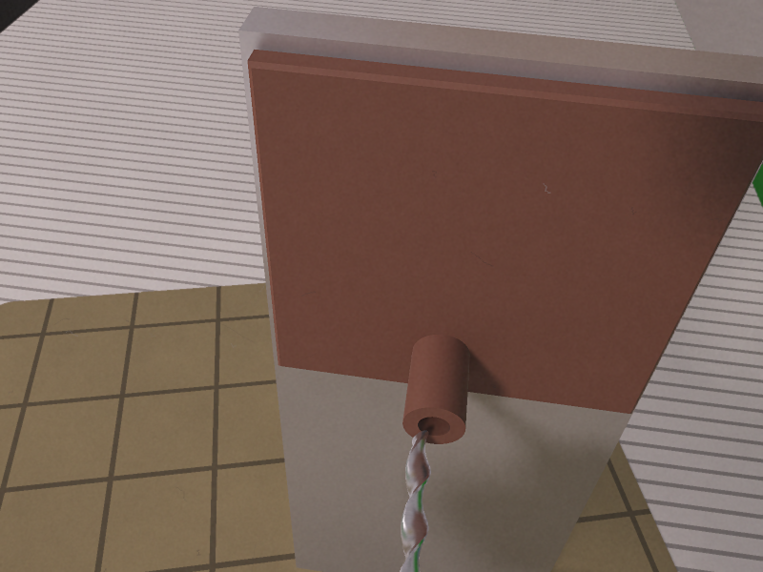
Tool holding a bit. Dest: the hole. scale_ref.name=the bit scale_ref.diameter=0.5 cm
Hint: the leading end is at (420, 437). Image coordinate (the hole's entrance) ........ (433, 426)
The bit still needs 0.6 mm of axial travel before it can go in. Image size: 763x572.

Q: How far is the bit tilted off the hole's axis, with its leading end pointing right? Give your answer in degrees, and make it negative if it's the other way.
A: -2.3
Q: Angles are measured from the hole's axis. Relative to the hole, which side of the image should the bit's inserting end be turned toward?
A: Right
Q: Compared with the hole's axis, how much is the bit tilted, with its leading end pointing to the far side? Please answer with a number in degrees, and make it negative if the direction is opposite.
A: 9.5
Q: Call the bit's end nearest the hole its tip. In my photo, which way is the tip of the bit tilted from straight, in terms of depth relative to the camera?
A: Away from the camera
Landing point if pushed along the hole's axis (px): (420, 435)
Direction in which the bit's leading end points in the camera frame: [0.09, -0.57, 0.82]
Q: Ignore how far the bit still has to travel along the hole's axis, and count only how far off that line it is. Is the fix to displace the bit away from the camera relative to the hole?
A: No
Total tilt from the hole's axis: 9.8 degrees
